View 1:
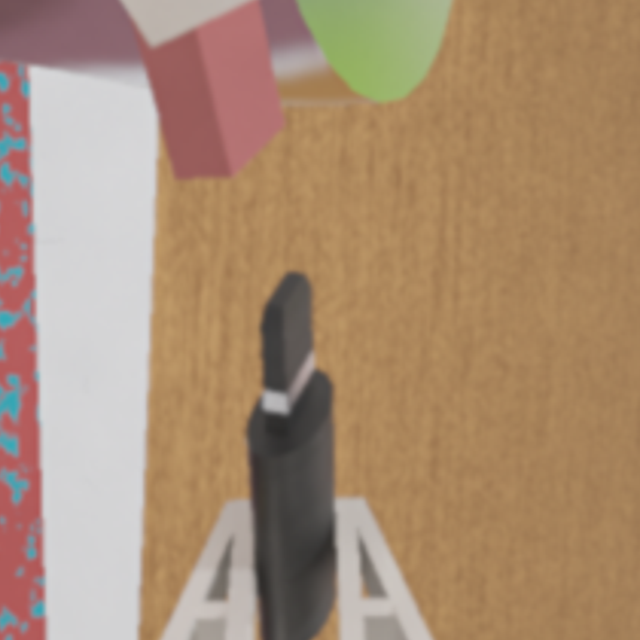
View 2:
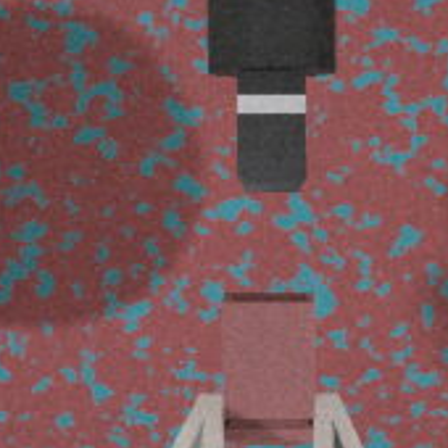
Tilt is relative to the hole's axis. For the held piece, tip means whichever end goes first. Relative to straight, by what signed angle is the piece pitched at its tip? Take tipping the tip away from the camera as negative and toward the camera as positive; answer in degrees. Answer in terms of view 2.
+10.6°
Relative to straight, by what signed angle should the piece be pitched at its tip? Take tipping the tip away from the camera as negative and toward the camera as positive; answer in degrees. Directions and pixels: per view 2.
-10.6°
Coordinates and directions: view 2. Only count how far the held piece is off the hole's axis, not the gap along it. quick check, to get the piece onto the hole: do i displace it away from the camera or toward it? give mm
away from the camera, 3.2 mm
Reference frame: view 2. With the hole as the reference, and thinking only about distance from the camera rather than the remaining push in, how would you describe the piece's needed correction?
Further from the camera
